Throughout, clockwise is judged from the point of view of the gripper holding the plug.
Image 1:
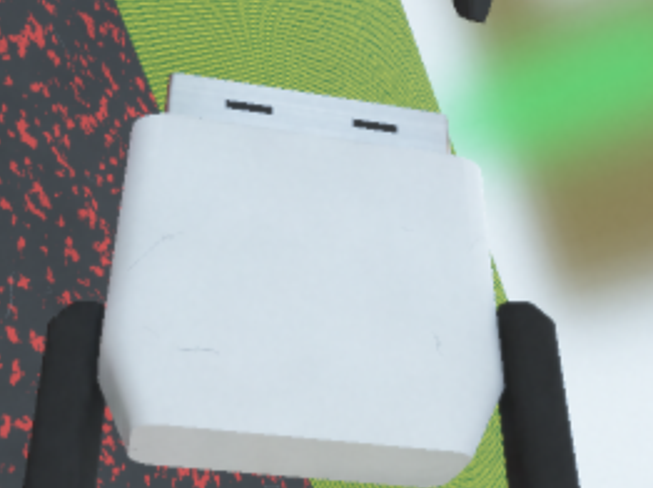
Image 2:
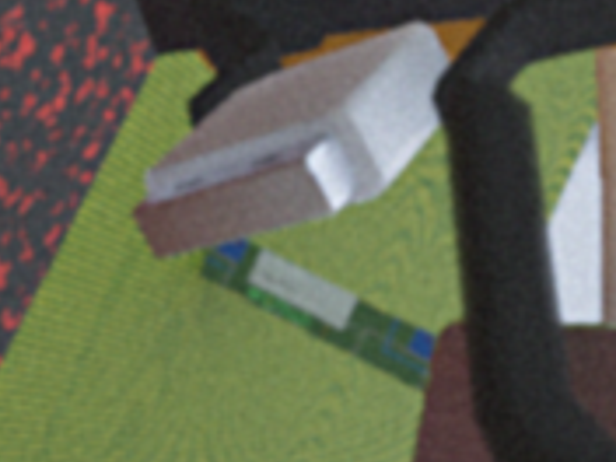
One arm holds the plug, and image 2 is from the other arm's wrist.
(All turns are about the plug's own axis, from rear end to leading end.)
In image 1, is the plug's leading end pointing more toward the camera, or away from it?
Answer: away
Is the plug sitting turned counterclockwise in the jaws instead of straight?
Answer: no
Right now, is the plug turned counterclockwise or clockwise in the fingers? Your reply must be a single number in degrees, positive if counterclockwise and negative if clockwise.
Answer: -12
